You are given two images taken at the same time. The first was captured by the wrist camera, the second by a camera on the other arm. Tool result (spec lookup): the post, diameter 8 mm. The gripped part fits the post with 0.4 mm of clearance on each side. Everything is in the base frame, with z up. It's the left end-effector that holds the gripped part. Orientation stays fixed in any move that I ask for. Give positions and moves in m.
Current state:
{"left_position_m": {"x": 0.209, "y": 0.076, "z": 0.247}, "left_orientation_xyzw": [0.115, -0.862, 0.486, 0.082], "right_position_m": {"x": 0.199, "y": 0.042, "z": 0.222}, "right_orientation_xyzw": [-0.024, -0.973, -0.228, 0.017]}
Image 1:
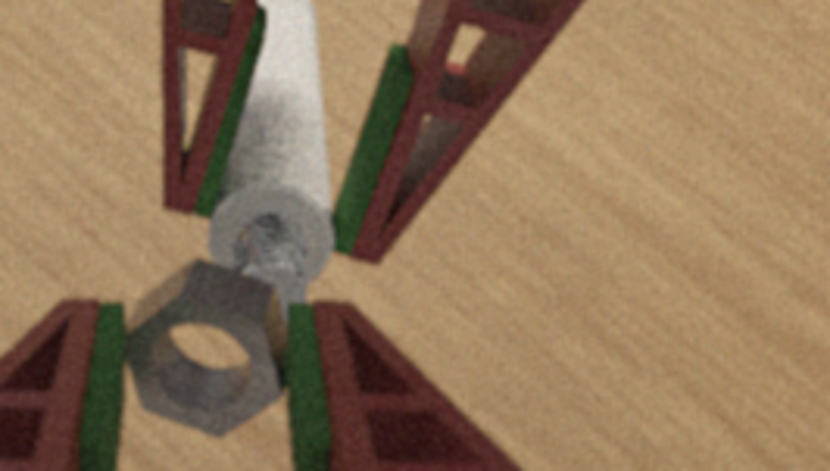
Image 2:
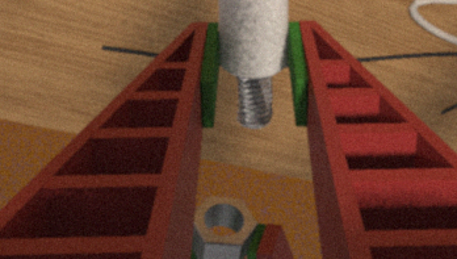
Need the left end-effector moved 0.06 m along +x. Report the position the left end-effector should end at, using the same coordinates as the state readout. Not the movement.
{"x": 0.269, "y": 0.076, "z": 0.247}
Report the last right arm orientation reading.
[-0.024, -0.973, -0.228, 0.017]
